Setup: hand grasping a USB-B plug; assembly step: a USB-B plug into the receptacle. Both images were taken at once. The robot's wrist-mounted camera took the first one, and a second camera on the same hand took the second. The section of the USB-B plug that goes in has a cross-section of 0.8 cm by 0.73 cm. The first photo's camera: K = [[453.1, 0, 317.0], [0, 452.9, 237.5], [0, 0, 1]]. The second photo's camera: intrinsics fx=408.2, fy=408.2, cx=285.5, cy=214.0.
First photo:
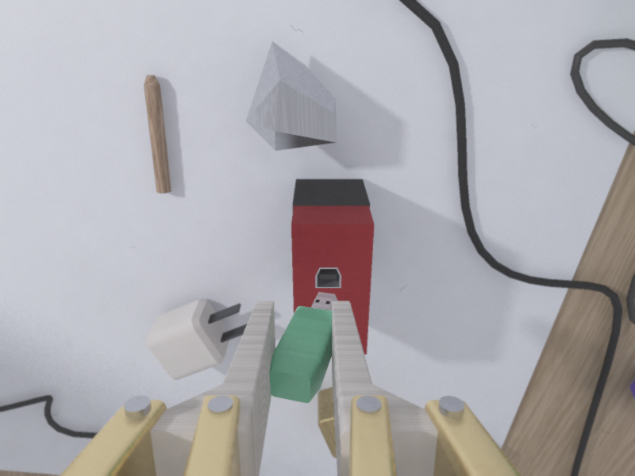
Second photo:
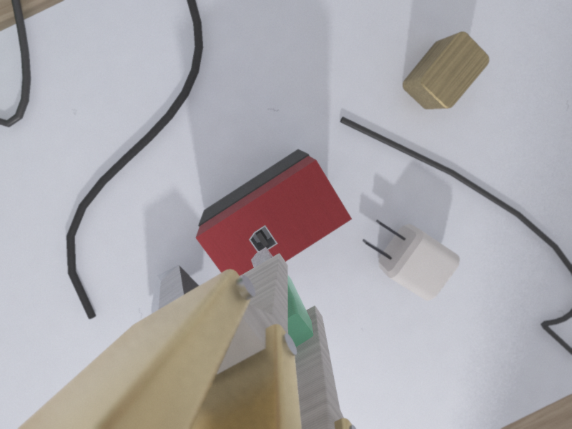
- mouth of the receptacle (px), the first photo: (328, 277)
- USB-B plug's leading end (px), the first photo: (326, 301)
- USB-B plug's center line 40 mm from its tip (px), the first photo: (290, 384)
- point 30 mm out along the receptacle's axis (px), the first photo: (330, 325)
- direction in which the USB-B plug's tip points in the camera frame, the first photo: [0.26, -0.42, 0.87]
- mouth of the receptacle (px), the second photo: (262, 240)
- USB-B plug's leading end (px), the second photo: (263, 259)
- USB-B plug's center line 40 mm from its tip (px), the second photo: (291, 330)
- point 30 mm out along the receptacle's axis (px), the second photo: (267, 265)
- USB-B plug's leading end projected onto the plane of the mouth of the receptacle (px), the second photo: (260, 244)
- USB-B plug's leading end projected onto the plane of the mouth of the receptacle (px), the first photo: (325, 274)
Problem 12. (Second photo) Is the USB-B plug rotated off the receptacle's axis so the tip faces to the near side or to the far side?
near side
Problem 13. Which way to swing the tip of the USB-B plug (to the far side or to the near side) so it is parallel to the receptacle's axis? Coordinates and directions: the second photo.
far side
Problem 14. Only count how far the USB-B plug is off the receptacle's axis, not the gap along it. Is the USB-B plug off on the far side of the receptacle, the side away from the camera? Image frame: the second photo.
Yes
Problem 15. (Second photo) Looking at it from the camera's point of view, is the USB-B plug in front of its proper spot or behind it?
behind
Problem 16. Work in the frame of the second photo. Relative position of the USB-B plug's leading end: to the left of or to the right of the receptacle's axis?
left
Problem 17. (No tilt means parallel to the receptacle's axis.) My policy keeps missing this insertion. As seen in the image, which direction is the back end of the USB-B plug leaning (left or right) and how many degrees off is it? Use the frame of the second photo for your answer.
Right, 6.3 degrees
